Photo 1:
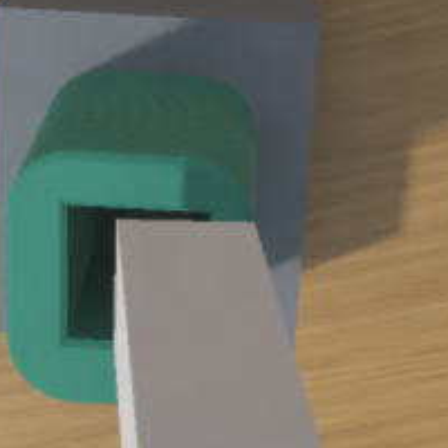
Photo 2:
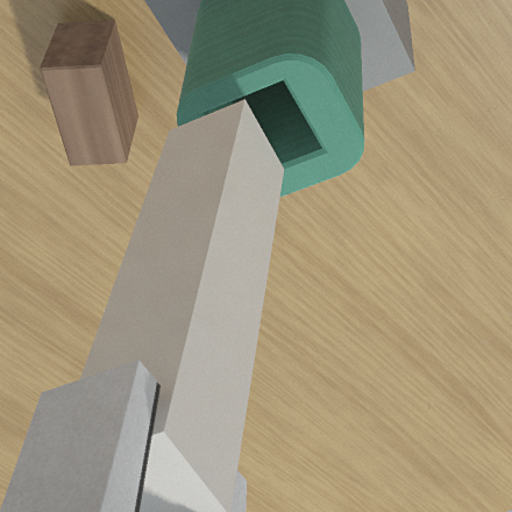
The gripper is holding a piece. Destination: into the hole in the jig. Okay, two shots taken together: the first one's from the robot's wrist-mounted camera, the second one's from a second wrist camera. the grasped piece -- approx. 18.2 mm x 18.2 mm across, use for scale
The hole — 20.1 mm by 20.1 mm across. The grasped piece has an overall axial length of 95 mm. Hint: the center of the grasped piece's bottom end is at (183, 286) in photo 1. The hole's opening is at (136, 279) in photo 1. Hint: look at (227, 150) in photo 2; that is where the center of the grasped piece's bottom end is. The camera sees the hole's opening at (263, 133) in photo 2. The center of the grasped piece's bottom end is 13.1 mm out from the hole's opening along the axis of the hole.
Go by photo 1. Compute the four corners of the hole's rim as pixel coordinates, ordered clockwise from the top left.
(66, 206), (210, 214), (203, 348), (65, 340)

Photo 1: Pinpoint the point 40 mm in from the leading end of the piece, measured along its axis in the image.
(205, 414)

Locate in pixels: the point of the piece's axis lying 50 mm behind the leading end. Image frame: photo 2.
(191, 292)

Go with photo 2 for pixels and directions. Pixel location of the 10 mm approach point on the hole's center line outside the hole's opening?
(261, 159)

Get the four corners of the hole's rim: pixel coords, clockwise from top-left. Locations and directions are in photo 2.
(202, 114), (283, 82), (322, 150), (245, 180)

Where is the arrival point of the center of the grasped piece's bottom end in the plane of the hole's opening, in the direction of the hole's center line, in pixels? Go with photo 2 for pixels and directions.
(232, 115)

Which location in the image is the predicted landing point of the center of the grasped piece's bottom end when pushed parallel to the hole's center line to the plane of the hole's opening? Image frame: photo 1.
(188, 253)

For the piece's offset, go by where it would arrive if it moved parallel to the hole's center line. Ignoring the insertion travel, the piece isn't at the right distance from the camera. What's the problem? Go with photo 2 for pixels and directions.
It's too close to the camera.

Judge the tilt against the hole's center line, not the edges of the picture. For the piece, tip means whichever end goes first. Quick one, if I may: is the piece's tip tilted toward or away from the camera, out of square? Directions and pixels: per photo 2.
Away

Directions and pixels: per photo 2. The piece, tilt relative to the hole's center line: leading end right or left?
Right

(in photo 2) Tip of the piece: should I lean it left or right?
Left.

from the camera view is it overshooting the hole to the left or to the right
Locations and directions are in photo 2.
to the left
